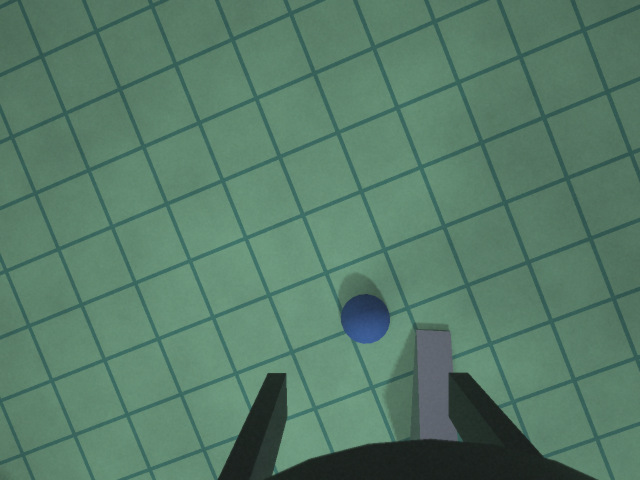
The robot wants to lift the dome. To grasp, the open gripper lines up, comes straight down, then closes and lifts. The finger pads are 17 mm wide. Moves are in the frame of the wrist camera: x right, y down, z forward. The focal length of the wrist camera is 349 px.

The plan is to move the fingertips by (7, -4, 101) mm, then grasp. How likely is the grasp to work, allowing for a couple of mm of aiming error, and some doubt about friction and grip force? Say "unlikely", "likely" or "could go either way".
unlikely
